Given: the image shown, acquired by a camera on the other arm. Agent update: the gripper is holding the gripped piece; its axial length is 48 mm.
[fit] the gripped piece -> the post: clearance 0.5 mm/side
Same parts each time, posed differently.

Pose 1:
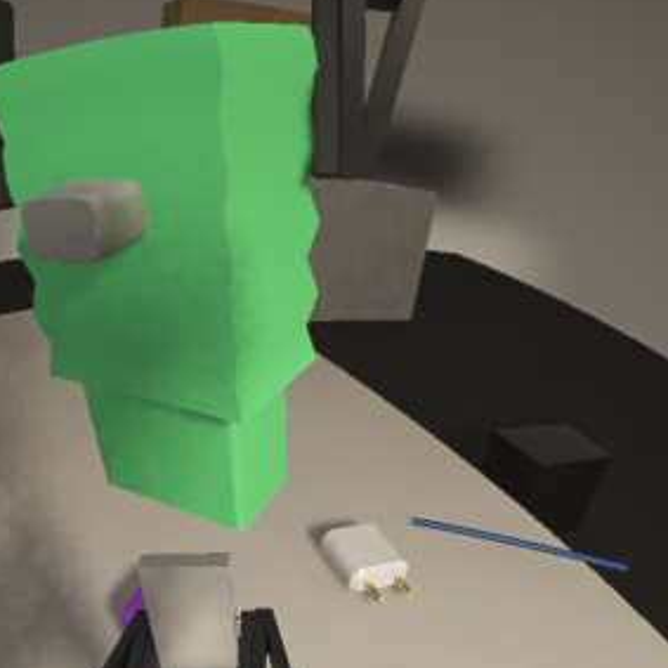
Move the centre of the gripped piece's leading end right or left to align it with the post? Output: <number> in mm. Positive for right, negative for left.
-3
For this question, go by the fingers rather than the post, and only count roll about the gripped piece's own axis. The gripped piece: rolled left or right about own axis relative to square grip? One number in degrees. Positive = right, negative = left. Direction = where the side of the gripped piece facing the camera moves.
-29
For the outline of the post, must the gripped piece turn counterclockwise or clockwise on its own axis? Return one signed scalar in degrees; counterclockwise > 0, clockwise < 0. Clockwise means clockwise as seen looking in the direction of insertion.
29
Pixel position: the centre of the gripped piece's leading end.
[195, 481]
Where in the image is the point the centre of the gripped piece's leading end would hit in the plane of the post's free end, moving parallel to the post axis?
[203, 550]

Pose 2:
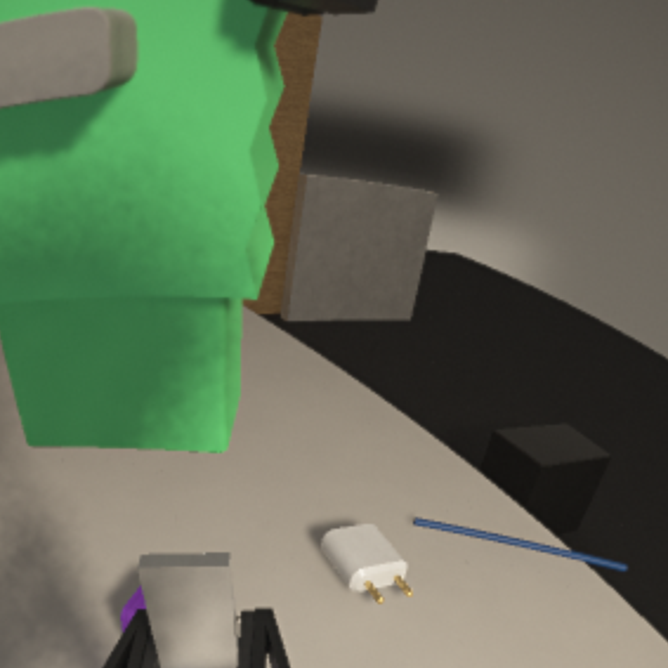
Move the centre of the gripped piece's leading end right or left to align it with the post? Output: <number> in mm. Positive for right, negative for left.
3
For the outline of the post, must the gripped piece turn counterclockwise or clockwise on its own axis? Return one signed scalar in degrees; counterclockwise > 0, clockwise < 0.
3
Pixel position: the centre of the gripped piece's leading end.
[135, 418]
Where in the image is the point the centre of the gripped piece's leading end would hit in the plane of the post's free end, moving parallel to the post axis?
[166, 593]

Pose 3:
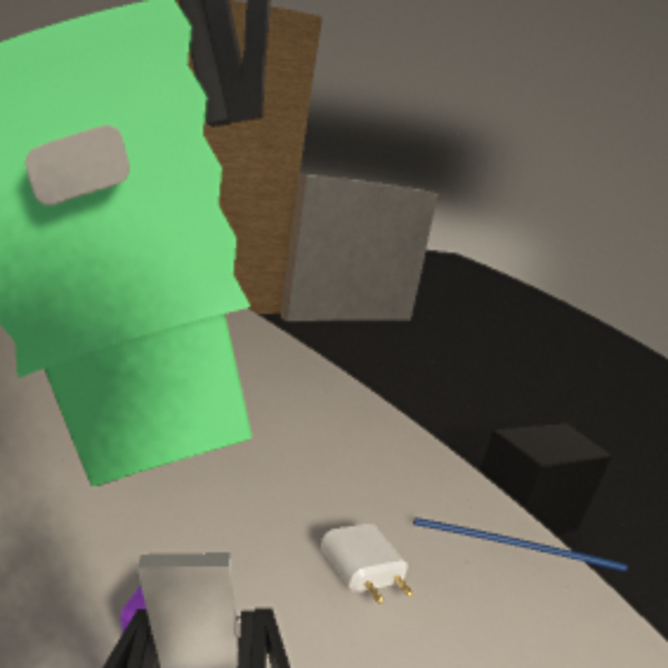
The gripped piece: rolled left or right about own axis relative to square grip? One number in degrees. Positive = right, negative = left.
15
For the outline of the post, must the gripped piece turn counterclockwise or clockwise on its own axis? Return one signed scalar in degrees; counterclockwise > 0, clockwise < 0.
-15
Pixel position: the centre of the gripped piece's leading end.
[167, 444]
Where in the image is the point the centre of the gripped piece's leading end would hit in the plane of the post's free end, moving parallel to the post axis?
[180, 533]

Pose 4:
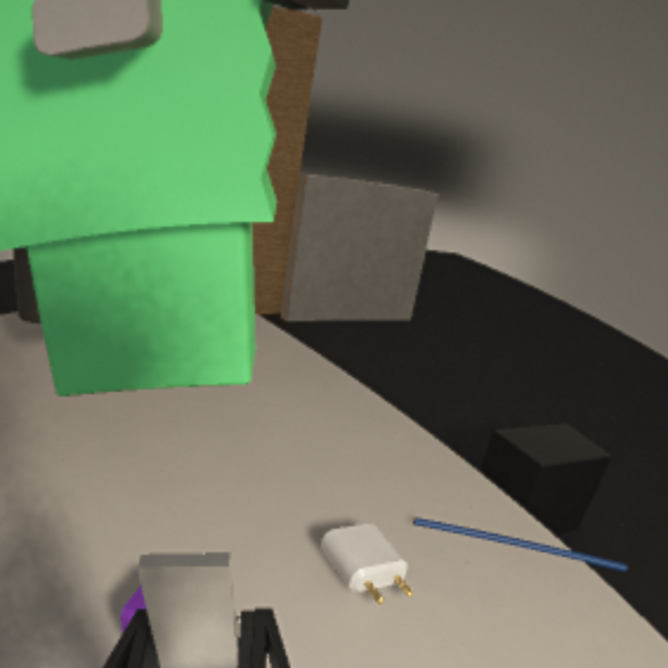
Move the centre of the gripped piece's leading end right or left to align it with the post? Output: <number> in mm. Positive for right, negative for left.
0
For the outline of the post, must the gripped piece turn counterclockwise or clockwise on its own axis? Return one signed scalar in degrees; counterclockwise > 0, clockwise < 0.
0
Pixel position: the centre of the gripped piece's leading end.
[158, 369]
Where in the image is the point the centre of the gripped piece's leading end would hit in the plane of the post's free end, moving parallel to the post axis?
[184, 560]

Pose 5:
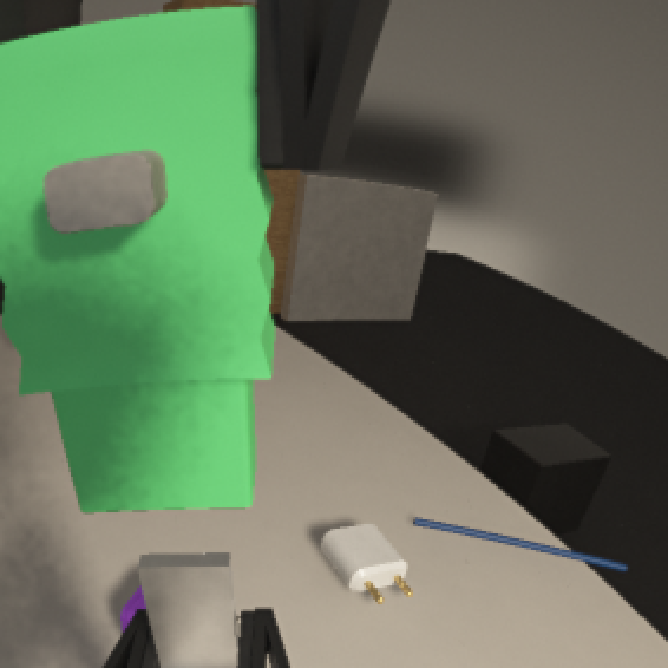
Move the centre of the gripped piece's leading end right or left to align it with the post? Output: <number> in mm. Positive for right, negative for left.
0
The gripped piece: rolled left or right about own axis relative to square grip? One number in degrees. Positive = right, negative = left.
21
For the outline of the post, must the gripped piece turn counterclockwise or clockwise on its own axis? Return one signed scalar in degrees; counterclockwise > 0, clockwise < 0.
0
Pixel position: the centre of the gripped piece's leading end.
[170, 485]
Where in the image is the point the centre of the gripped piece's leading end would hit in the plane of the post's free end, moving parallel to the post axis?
[182, 561]

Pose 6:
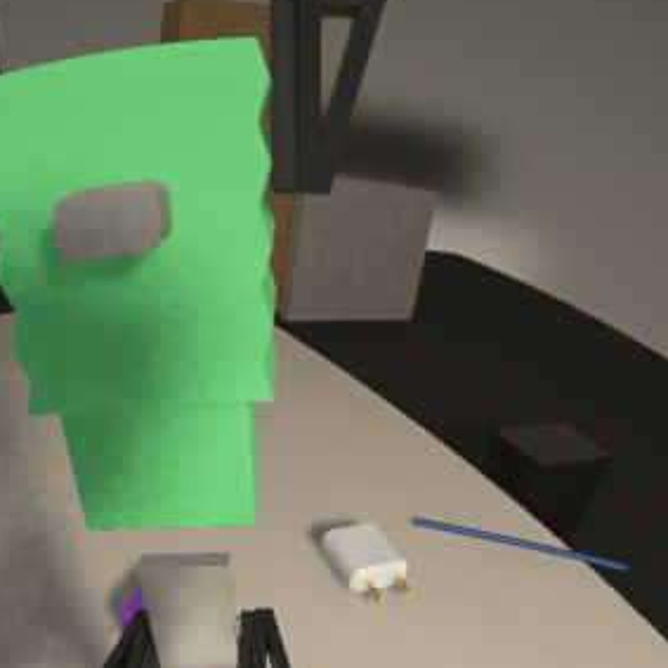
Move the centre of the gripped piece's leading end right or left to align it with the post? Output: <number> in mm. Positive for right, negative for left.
0
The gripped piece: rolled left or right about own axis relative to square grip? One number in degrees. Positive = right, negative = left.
0
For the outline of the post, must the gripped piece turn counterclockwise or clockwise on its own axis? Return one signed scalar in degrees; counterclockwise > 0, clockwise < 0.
0
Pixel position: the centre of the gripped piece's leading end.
[175, 502]
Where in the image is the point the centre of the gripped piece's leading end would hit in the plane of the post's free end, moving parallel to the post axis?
[183, 559]

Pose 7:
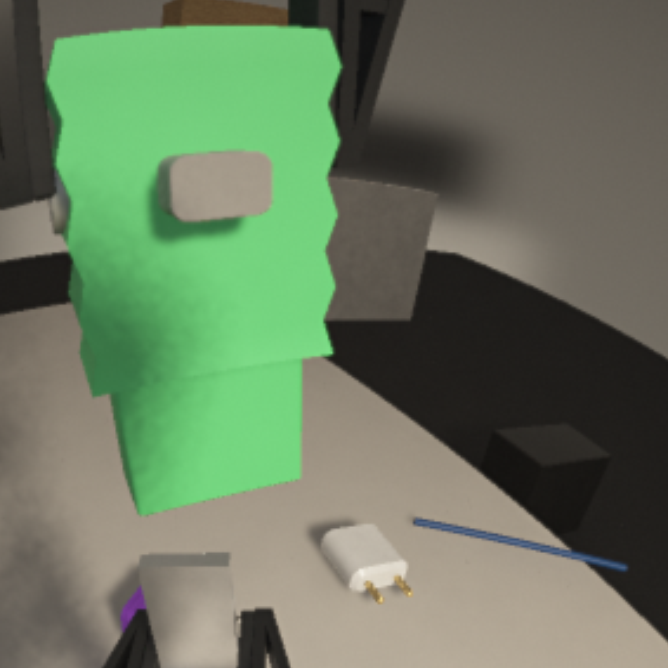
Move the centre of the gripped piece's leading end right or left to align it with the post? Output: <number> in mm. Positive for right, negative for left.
-4
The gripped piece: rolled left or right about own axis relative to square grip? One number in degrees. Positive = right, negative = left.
-9
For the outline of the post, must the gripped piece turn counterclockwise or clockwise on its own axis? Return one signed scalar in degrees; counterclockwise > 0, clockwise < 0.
-22
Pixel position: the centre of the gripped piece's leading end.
[210, 475]
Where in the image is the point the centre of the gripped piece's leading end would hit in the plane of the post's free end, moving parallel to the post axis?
[217, 545]

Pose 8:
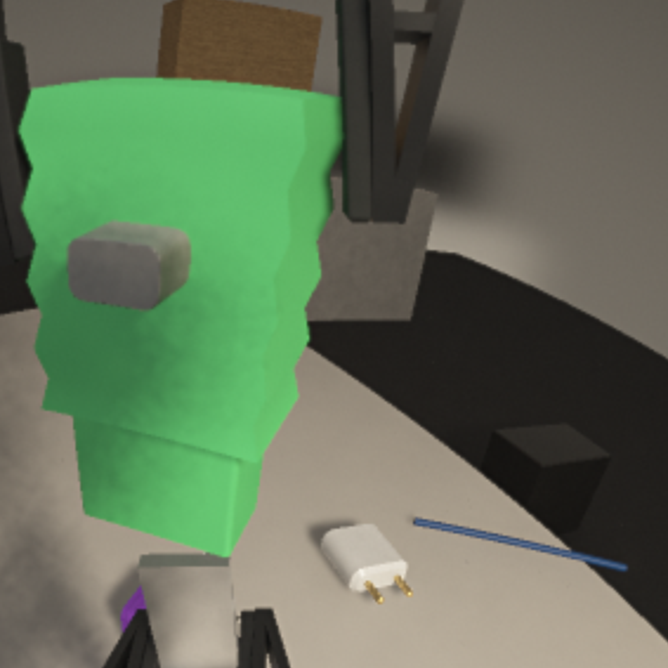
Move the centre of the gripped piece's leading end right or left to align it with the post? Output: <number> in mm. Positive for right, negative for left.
1
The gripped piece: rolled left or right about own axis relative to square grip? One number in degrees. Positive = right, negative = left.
-17
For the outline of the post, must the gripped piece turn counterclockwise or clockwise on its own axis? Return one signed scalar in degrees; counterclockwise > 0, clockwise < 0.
17
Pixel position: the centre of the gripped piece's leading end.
[170, 509]
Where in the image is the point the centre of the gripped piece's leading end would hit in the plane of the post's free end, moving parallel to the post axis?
[176, 549]
